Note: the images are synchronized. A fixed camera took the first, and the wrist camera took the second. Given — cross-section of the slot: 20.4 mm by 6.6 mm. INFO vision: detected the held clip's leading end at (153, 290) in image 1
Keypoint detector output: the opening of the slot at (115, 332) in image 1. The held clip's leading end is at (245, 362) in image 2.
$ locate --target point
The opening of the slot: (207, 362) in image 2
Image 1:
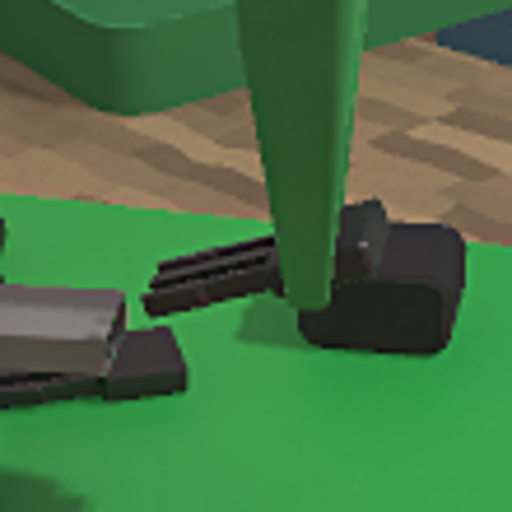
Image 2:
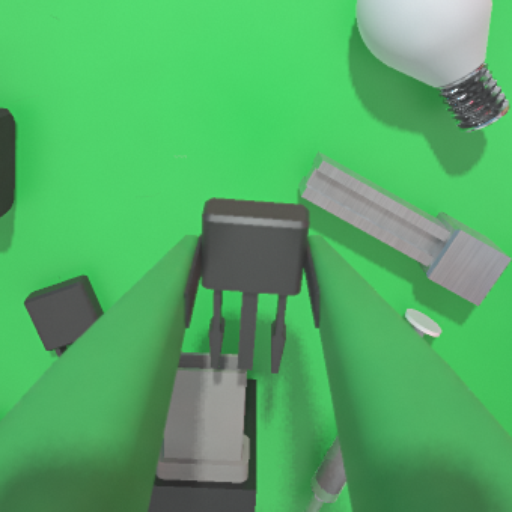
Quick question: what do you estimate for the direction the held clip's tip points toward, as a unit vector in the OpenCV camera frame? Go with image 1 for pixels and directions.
[-0.86, 0.19, 0.47]
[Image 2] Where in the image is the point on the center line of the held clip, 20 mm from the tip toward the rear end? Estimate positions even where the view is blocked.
(249, 305)
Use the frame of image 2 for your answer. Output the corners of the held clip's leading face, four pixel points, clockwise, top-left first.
(213, 351), (278, 356), (278, 373), (211, 368)
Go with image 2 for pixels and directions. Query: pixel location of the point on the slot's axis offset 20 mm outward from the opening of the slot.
(209, 298)
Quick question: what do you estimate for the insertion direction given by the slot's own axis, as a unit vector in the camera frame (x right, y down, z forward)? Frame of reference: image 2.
[-0.05, 0.98, 0.19]
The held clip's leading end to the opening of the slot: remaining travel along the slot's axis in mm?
11 mm
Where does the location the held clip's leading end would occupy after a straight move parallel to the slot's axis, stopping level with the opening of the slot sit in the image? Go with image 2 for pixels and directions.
(243, 401)
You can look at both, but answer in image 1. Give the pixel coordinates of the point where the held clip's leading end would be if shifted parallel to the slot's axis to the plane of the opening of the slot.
(101, 288)
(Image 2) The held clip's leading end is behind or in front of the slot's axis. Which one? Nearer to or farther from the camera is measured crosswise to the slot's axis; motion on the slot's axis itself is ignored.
in front
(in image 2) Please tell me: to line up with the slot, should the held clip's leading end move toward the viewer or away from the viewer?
away
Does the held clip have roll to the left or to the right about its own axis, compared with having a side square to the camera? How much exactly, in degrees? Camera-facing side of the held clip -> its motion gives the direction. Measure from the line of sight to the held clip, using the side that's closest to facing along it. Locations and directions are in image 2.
0°
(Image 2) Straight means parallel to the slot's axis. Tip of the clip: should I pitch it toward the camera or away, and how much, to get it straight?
Toward, 18°
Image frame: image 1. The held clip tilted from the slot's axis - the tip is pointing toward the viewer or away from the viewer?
away
